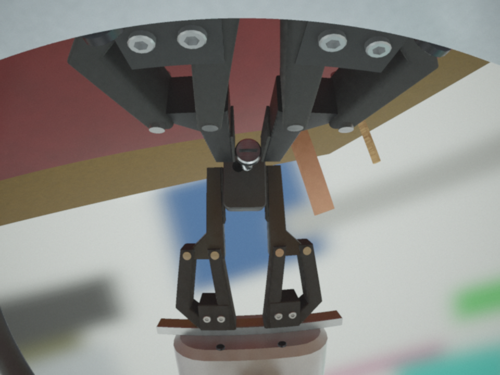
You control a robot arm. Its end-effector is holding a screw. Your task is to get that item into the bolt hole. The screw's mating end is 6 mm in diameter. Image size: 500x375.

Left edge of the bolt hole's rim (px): [232, 166]
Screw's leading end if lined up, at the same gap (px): [238, 165]
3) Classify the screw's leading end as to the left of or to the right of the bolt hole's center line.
Right
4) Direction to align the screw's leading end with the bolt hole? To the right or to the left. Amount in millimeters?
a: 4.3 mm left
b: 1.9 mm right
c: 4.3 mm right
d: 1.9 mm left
a
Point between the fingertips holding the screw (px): [247, 148]
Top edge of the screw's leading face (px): [247, 159]
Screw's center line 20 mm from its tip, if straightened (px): [248, 153]
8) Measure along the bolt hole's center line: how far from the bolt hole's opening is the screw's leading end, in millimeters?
Unclear when looking along the axis: probably 0 to 6 mm. A side view would settle it.
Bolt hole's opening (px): [238, 166]
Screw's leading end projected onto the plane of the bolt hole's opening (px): [246, 166]
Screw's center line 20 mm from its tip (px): [248, 153]
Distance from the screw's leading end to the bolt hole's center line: 4.3 mm
